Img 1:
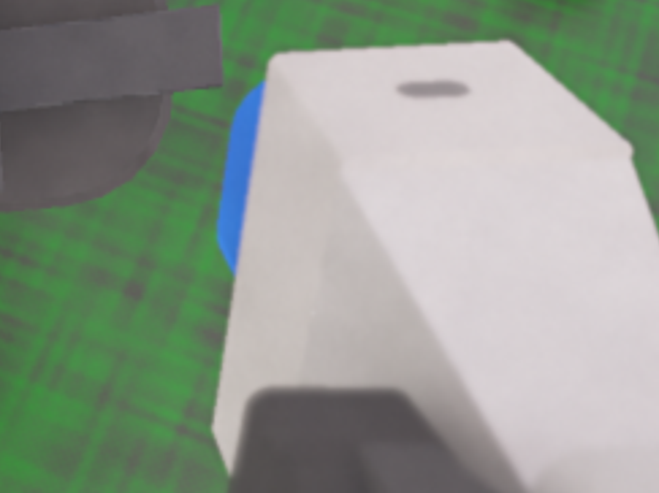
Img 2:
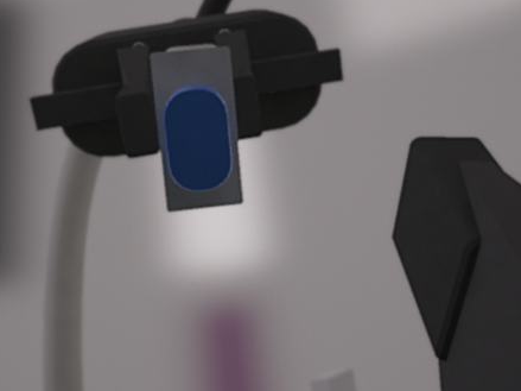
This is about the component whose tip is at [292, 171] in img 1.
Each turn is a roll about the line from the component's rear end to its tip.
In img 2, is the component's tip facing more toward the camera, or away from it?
toward
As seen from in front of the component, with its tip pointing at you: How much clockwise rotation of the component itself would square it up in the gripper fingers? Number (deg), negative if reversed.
-4
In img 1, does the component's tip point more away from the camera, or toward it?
away
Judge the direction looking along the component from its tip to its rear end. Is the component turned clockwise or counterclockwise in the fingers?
clockwise
